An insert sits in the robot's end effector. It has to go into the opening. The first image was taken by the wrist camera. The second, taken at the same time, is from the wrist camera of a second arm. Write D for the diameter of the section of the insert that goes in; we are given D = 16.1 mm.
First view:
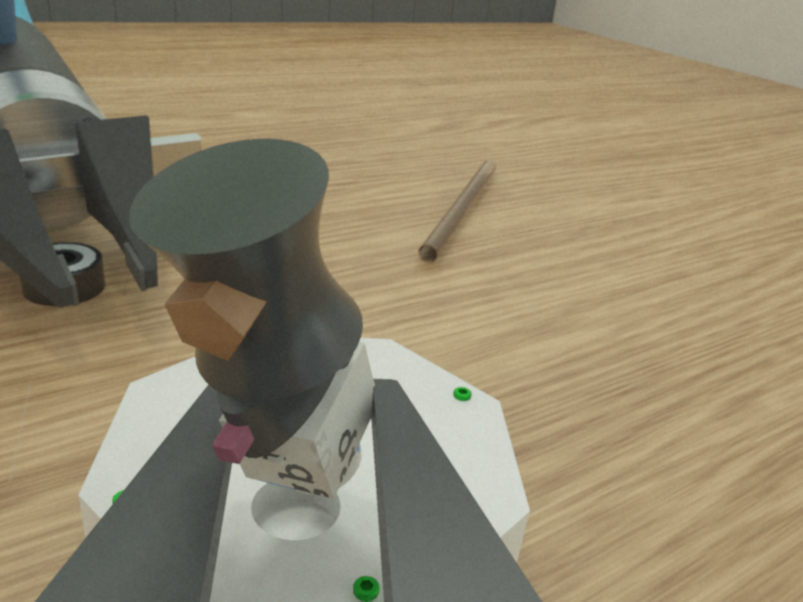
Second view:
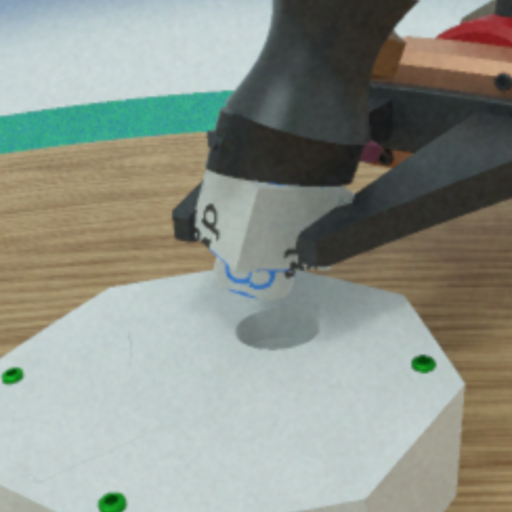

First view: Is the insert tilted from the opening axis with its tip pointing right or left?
right
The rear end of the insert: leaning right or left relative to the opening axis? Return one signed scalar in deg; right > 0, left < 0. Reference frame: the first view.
-14
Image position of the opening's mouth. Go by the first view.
(296, 505)
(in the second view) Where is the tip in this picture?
(251, 282)
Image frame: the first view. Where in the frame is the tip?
(321, 460)
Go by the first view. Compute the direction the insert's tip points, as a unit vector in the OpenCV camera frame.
[0.13, 0.74, 0.66]
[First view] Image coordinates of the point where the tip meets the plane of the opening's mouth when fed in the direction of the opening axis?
(319, 500)
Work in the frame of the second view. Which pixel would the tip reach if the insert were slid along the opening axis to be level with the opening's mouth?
(255, 327)
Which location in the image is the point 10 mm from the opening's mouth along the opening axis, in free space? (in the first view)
(297, 467)
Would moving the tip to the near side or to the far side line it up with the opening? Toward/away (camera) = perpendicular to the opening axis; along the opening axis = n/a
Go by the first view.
near side
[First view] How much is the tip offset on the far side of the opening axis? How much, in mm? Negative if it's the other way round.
1.6
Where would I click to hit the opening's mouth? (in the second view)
(278, 328)
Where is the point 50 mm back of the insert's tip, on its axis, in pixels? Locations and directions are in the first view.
(254, 264)
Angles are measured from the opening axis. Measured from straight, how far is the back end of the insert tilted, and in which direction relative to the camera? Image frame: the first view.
12°, toward the camera
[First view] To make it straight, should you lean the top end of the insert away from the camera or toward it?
away
